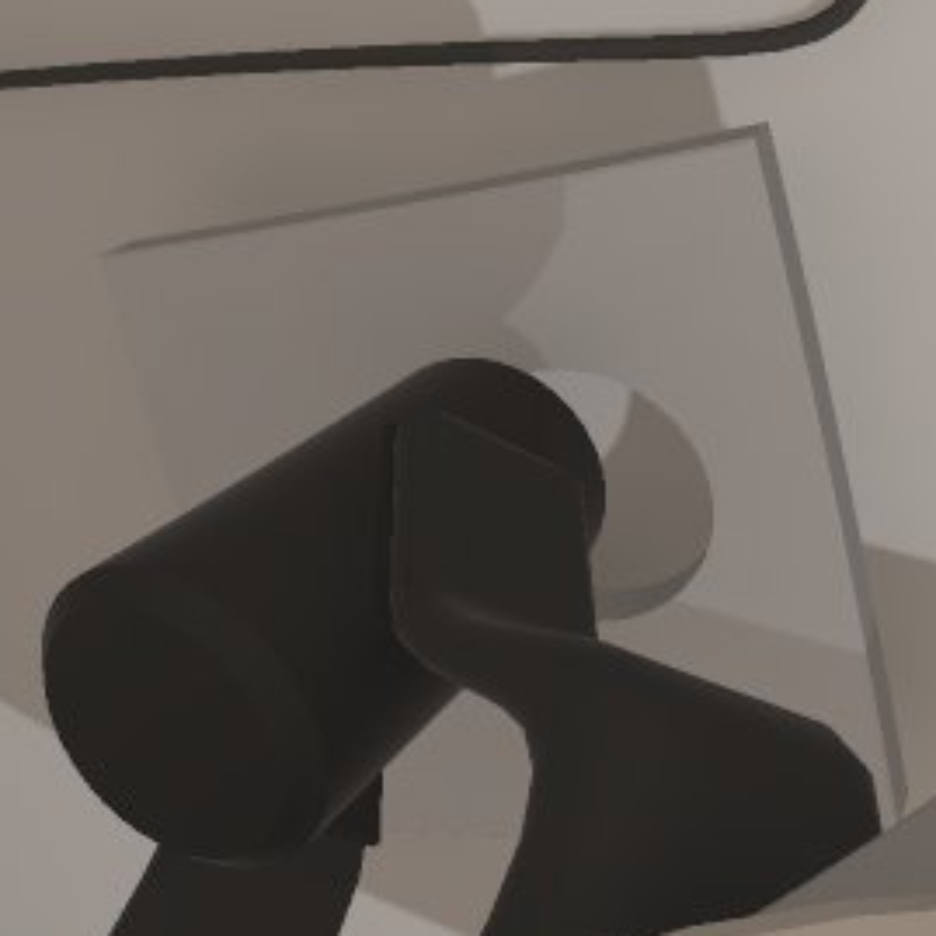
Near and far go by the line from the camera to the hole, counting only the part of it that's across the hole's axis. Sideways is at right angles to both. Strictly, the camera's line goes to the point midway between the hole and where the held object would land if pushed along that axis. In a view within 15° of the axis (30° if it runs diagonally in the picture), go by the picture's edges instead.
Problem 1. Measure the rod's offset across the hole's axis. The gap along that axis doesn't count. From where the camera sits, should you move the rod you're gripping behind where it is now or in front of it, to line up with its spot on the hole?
Behind
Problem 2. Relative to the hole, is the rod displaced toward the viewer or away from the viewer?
Toward the viewer
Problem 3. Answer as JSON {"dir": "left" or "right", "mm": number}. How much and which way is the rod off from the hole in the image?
{"dir": "left", "mm": 7.6}
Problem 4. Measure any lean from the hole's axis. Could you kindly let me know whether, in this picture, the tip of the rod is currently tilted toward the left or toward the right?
The tip is tilted toward the right.
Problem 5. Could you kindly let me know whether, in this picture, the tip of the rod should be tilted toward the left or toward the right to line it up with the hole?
The tip should be tilted toward the left.
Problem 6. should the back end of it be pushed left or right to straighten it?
right
